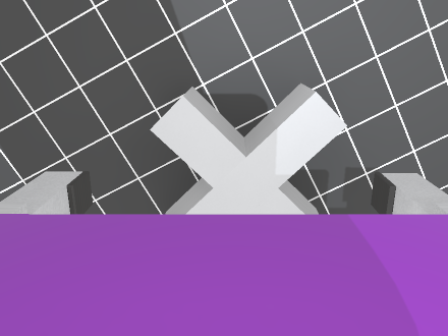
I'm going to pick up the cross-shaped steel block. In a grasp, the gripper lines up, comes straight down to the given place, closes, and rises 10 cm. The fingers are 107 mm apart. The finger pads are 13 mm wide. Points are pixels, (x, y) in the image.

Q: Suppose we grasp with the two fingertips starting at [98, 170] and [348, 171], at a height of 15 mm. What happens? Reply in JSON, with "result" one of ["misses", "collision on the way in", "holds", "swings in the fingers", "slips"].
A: {"result": "holds"}
